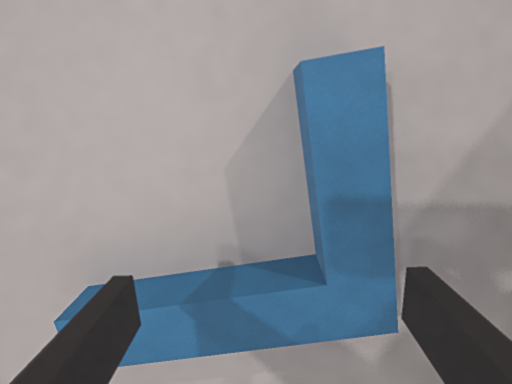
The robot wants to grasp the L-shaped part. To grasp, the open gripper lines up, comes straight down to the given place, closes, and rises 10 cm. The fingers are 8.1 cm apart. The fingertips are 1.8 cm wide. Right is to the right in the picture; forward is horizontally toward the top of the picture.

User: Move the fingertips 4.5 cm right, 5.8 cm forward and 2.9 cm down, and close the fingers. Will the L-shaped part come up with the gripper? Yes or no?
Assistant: Yes

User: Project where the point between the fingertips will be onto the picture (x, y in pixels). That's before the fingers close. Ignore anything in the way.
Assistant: [401, 101]

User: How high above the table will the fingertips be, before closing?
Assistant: 2.0 cm

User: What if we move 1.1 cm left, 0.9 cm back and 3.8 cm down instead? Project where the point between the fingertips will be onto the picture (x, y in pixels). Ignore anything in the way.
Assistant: [240, 263]

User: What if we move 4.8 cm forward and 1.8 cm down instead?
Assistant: [269, 131]

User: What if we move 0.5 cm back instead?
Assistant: [268, 311]
